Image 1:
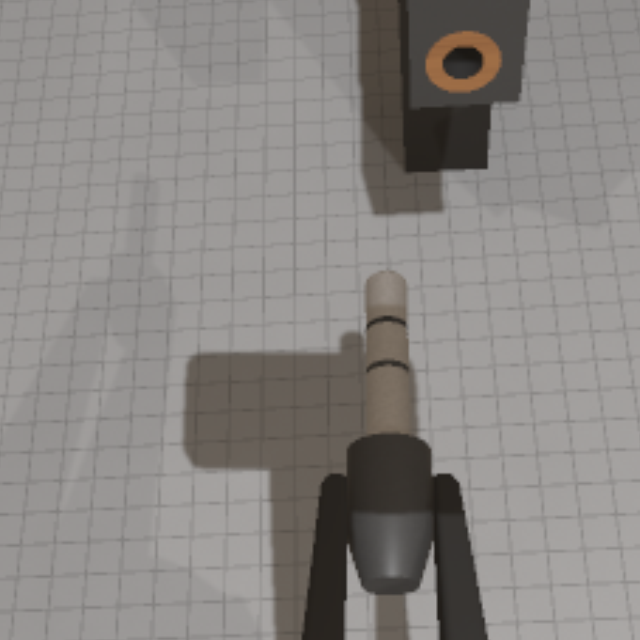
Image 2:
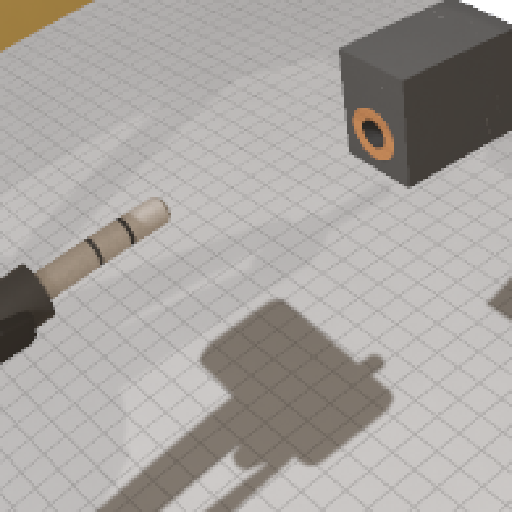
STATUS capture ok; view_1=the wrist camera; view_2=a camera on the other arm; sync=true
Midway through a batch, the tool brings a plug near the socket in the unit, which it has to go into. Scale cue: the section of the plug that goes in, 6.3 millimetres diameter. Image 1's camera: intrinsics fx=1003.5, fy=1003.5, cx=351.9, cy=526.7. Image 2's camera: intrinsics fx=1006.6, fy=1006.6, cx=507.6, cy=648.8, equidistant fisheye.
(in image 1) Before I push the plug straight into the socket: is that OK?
No. Move the plug 1.37 cm to the right. Then guide it straight in.
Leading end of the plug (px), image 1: [386, 278]
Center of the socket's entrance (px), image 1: [463, 62]
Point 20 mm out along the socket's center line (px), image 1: [468, 155]
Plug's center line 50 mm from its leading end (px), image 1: [390, 584]
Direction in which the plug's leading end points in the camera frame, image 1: [0.00, -0.93, 0.38]
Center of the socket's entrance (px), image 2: [373, 134]
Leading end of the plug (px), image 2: [164, 207]
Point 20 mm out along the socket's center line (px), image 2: [297, 177]
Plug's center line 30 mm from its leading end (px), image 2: [38, 289]
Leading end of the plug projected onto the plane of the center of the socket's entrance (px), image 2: [332, 111]
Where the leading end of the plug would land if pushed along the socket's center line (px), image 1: [382, 68]
